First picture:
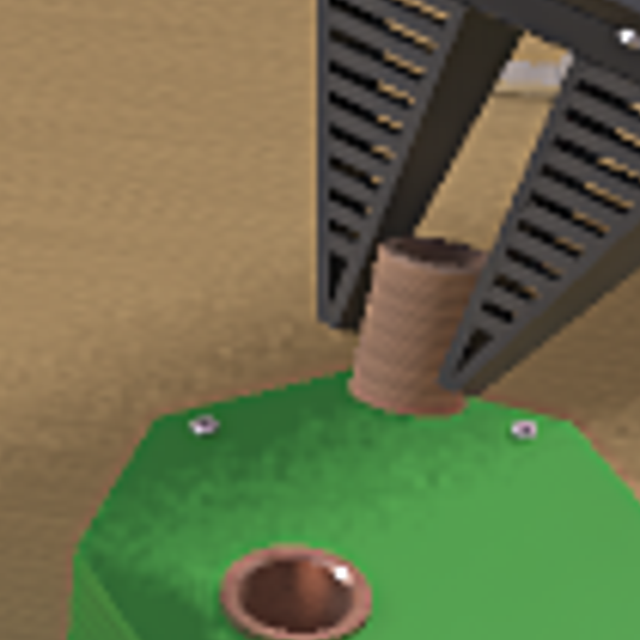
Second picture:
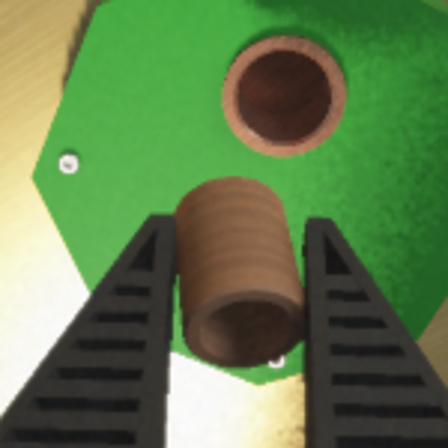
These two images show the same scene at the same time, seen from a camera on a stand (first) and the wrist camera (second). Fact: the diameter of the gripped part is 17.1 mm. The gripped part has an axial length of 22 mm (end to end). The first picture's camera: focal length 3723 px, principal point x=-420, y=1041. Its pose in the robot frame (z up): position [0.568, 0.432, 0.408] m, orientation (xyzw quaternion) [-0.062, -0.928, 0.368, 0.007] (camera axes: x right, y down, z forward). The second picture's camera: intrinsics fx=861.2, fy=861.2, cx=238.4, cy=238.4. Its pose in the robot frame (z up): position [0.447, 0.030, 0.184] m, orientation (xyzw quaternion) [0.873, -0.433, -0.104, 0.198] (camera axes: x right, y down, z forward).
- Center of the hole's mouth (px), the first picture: x=296, y=593
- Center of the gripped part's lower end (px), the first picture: x=407, y=397
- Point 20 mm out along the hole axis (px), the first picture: x=310, y=492
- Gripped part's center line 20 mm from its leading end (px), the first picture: x=436, y=266
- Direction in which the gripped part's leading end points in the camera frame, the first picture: [-0.10, 0.87, 0.48]
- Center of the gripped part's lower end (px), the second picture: x=228, y=219
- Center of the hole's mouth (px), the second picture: x=284, y=98
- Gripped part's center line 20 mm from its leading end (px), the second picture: x=244, y=319
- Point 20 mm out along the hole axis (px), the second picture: x=288, y=132
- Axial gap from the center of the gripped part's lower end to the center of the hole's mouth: 38.9 mm
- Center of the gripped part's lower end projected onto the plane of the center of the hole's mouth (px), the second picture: x=233, y=136
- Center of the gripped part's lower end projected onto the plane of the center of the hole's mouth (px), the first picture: x=375, y=598

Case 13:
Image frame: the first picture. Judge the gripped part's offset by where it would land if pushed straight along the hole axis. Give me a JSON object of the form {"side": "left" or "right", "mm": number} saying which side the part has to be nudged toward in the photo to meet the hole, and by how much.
{"side": "left", "mm": 12.1}

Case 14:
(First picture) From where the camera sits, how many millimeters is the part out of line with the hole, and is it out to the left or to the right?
12.1 mm, to the right

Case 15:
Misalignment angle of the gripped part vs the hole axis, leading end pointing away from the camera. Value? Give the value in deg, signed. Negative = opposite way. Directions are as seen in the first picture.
-19

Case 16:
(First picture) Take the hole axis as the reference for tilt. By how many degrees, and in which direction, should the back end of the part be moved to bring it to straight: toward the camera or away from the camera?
19°, toward the camera

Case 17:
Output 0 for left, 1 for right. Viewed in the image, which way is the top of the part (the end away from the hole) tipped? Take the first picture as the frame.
1

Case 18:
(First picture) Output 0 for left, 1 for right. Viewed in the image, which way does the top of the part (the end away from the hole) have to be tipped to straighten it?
0

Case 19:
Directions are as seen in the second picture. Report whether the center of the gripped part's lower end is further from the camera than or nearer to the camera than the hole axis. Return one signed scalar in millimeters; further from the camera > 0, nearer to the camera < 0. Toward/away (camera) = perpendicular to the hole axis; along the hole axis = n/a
7.1

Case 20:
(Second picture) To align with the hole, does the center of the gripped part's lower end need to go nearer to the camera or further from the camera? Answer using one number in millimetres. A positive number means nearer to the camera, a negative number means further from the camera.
7.1
